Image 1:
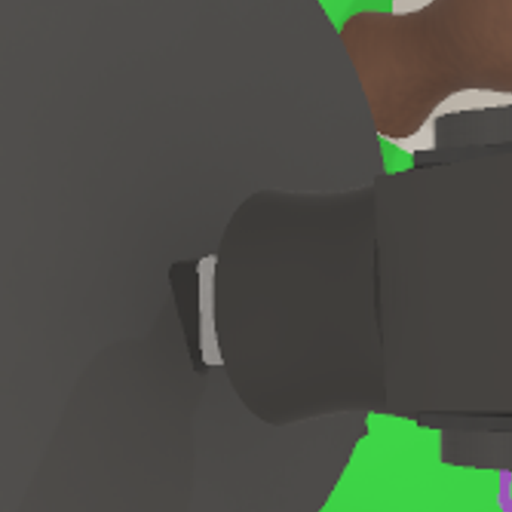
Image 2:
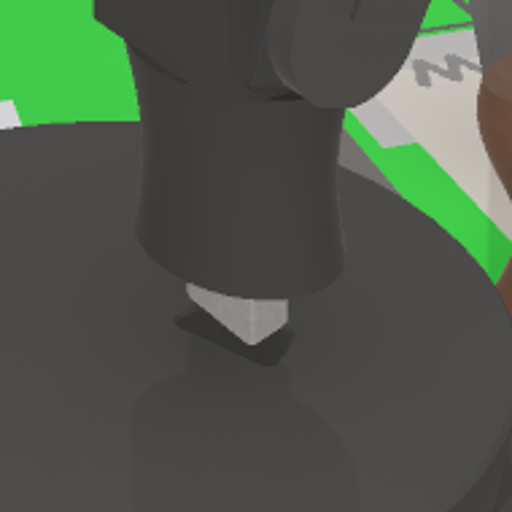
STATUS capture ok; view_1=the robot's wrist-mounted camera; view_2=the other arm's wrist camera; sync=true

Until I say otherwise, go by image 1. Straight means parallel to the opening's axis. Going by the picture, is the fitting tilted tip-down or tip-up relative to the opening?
tip-down

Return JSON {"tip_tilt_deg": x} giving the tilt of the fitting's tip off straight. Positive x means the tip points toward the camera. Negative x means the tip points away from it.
{"tip_tilt_deg": -2}

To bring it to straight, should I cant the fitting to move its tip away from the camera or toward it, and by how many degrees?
Tip toward the camera, 2°

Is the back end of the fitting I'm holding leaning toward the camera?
Yes.

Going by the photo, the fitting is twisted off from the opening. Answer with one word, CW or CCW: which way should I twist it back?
CCW

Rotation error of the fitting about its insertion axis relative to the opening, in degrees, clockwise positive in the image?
+20
